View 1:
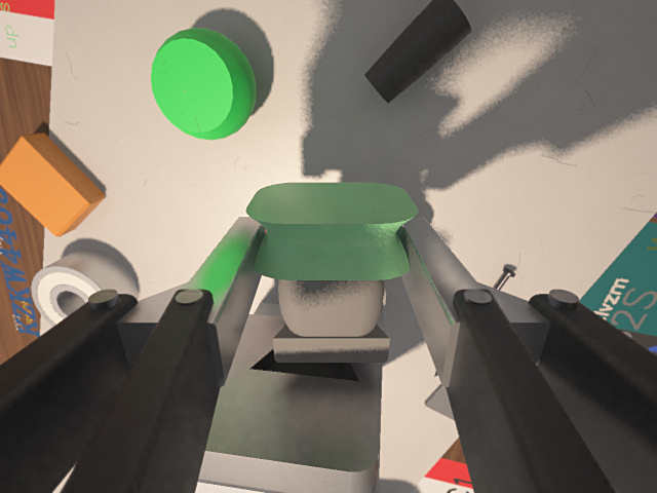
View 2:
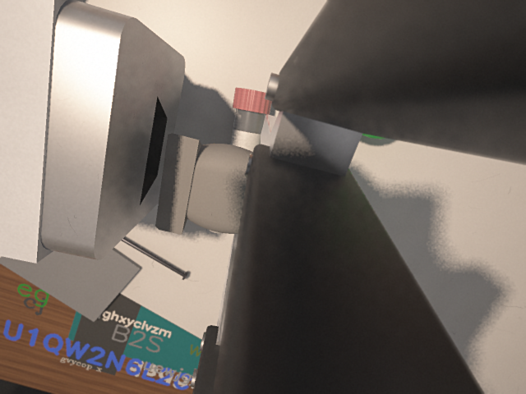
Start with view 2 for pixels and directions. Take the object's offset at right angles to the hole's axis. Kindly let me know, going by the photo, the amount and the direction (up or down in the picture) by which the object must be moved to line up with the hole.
Up, 7.4 mm
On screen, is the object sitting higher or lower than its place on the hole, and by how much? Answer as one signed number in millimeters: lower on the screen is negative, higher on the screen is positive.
-7.4 mm
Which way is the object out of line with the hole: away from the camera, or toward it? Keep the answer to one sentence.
It is out of line away from the camera.
